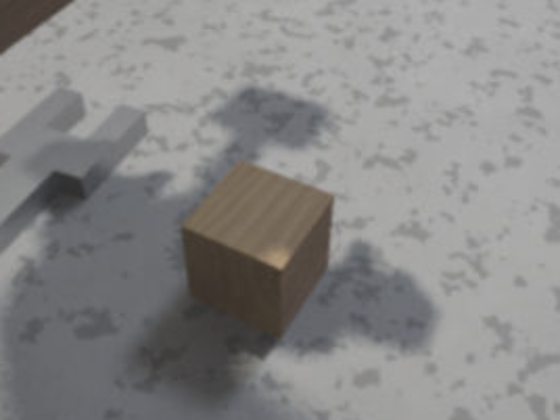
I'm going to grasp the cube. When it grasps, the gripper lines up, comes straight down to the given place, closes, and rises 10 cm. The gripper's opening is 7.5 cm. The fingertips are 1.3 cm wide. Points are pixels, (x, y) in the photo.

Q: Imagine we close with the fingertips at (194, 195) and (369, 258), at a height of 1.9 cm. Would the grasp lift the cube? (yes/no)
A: yes
